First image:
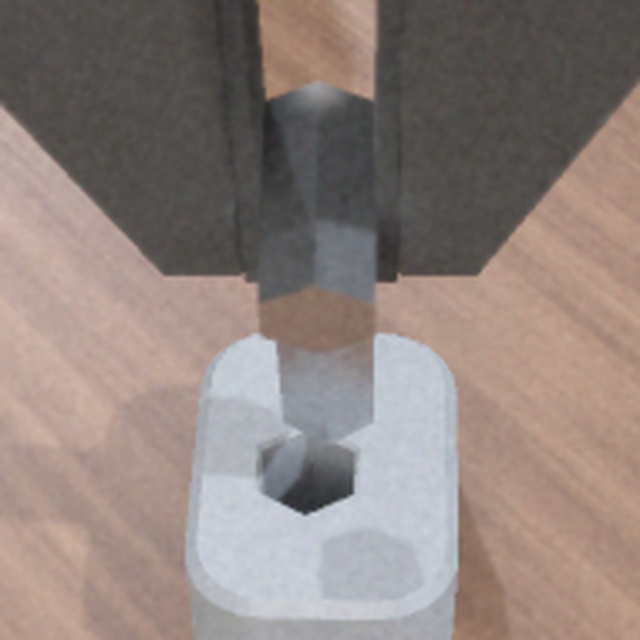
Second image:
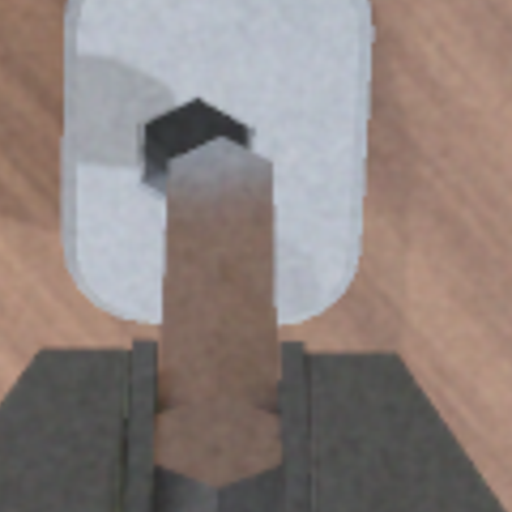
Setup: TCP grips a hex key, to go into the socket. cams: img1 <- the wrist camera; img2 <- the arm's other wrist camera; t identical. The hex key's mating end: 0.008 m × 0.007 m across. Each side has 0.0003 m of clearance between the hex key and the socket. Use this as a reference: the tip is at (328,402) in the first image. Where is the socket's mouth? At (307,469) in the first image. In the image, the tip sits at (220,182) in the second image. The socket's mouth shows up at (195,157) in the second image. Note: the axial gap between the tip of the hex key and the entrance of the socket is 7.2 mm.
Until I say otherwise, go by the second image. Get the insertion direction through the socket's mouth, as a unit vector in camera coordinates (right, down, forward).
[0.01, -0.36, 0.93]
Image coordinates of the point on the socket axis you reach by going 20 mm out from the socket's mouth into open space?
(193,276)
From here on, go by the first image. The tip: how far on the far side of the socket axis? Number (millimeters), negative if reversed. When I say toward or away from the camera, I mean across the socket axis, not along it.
1.0
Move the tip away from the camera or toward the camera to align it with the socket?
Toward
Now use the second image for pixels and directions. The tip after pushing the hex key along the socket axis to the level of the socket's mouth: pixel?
(219,143)
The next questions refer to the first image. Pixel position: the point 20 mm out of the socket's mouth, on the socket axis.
(303,299)
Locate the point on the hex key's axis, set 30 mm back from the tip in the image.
(319,181)
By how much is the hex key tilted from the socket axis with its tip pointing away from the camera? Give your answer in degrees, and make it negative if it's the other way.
12
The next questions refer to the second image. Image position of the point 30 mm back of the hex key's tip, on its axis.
(216,481)
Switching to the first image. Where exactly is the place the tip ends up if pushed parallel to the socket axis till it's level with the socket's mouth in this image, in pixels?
(329,459)
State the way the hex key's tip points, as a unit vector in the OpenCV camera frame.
[0.00, 0.48, 0.88]
